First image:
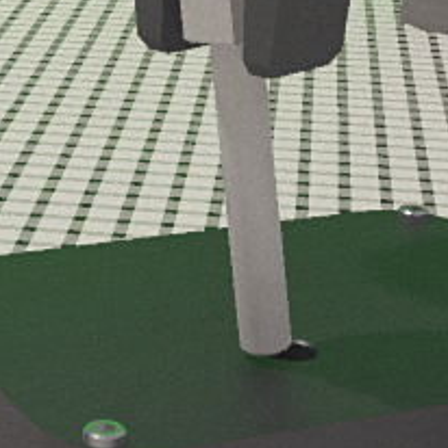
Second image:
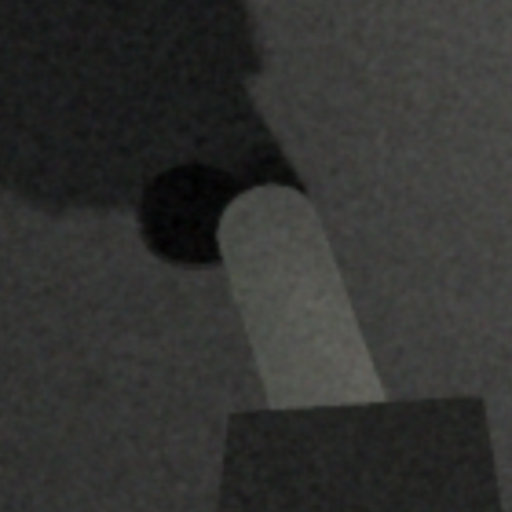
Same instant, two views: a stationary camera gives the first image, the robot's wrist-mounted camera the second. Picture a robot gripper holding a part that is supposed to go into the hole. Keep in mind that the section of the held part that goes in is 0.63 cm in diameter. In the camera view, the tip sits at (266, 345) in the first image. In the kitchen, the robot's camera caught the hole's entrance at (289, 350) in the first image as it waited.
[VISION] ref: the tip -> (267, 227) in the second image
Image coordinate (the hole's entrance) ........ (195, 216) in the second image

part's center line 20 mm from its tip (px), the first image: (251, 198)
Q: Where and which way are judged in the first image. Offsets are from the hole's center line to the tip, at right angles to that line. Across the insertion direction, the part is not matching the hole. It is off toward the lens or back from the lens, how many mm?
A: Toward the lens, 3 mm.
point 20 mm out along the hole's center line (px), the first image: (298, 198)
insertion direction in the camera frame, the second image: [-0.03, -0.33, 0.94]
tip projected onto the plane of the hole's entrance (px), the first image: (265, 358)
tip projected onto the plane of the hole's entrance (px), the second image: (267, 215)
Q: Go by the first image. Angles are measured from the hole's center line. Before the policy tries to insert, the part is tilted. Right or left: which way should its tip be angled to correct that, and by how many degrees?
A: Left, 8.1 degrees
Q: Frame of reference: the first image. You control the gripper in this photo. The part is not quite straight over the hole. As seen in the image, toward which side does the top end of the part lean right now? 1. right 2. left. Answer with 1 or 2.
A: 2
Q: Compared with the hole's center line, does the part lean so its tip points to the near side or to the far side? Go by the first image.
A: far side
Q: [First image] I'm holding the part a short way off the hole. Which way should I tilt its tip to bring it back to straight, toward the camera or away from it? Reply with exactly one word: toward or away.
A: toward
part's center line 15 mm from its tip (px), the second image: (307, 344)
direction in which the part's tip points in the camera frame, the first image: [0.11, 0.95, 0.29]
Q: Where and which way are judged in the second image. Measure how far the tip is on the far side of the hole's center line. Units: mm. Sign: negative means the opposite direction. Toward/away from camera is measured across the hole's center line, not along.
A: 0
